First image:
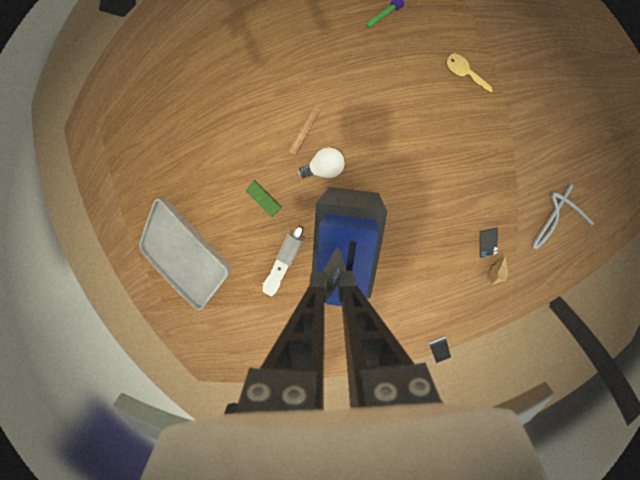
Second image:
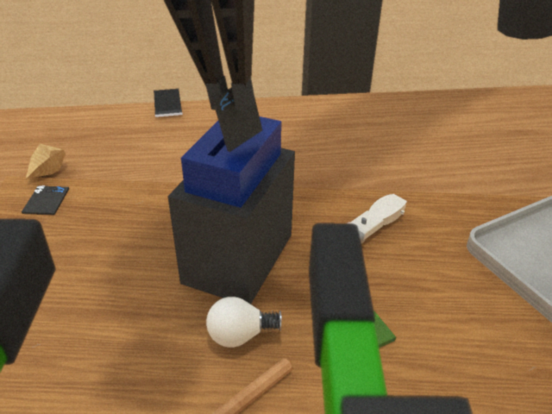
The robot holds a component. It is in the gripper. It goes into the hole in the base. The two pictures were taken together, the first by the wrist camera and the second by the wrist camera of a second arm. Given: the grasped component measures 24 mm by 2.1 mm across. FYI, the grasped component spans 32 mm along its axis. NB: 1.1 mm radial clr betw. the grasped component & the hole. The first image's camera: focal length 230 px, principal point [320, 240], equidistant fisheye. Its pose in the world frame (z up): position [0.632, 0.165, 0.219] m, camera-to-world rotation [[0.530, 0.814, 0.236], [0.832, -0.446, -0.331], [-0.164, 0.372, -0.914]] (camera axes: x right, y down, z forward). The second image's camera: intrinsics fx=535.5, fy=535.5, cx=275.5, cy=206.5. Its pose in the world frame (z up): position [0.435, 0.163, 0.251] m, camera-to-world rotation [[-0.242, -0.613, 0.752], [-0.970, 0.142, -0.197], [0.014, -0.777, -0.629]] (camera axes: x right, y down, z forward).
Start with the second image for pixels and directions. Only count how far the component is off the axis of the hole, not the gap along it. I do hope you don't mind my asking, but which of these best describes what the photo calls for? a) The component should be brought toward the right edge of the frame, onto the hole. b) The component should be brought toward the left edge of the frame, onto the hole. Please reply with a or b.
b

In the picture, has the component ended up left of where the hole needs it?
No

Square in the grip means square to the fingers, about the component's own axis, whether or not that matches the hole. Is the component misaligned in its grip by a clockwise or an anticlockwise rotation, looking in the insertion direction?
Clockwise

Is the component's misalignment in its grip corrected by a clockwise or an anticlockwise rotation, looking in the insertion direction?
Anticlockwise

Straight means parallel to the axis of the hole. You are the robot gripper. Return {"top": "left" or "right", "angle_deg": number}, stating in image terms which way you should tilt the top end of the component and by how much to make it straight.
{"top": "right", "angle_deg": 11}

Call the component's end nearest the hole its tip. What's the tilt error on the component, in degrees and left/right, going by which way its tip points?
11° right

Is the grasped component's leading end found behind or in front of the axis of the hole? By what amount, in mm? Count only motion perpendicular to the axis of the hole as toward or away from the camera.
in front, 3.7 mm

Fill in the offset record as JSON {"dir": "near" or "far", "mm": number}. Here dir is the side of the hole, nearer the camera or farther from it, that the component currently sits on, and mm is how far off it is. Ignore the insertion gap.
{"dir": "near", "mm": 3.7}

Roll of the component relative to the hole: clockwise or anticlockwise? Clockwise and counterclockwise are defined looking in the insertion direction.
clockwise

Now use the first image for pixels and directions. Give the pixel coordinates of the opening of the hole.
[350, 260]

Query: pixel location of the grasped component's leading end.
[328, 264]

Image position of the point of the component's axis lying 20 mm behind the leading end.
[330, 279]

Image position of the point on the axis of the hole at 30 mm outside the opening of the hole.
[347, 288]

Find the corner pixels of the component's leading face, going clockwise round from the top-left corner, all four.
[336, 247], [339, 248], [320, 280], [317, 279]

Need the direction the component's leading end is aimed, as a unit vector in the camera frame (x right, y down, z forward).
[-0.02, -0.29, 0.96]

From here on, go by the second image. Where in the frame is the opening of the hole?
[222, 143]

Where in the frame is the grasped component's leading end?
[245, 140]

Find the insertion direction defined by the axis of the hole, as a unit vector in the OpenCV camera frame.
[-0.01, 0.78, 0.63]

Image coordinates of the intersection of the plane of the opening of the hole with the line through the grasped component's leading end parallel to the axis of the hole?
[245, 146]

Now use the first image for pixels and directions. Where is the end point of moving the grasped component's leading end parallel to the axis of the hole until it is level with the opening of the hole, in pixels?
[329, 261]
